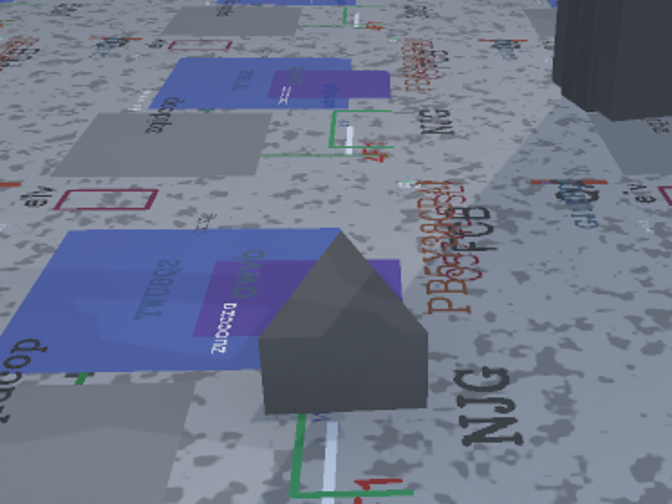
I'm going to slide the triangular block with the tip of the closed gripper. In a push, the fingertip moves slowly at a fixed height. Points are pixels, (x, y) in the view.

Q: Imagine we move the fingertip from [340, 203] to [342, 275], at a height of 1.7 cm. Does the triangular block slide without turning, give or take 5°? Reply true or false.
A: true
